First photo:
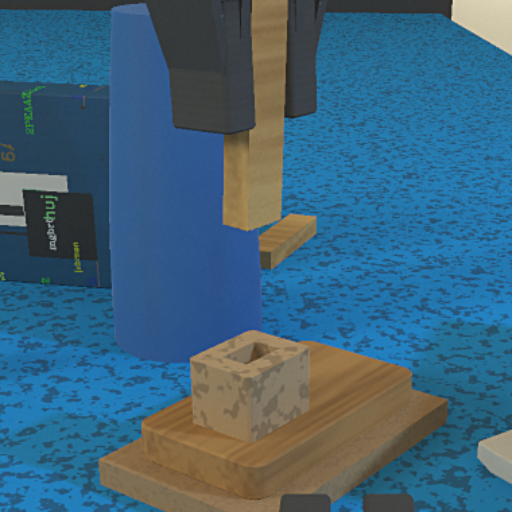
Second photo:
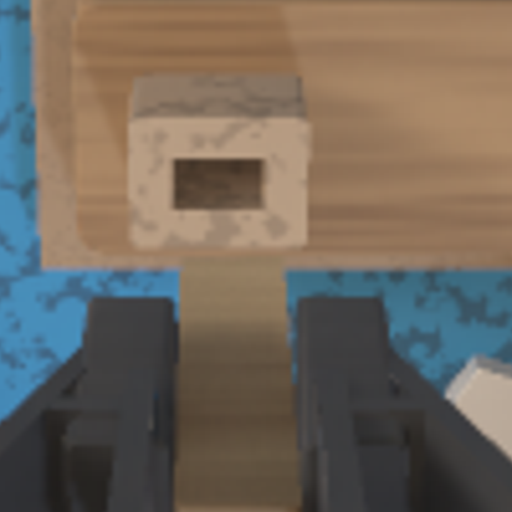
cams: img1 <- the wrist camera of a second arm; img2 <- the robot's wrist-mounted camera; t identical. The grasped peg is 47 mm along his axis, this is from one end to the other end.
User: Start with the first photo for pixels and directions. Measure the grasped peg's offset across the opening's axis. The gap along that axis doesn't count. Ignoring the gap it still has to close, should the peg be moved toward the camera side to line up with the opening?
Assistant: Yes
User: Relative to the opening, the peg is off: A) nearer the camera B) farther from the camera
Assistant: B
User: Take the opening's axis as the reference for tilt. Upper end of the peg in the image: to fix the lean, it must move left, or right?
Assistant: left
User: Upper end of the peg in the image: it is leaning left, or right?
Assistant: right
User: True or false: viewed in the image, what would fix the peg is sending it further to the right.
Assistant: False
